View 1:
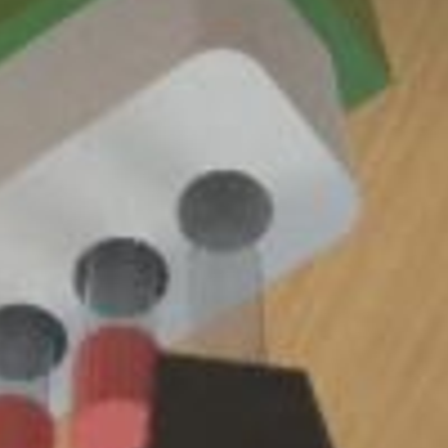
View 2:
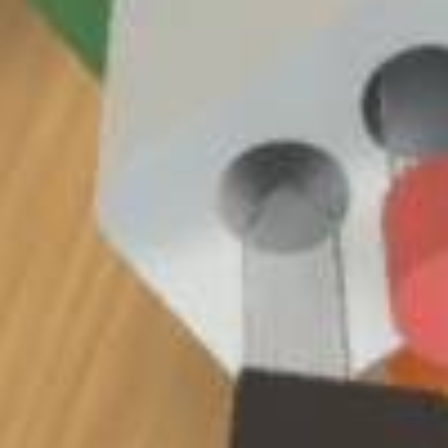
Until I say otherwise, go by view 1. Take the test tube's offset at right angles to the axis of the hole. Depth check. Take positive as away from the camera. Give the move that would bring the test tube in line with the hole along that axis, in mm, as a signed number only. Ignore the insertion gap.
-1

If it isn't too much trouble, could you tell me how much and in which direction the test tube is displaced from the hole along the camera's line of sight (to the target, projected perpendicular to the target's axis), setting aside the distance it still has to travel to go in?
1 mm away from the camera
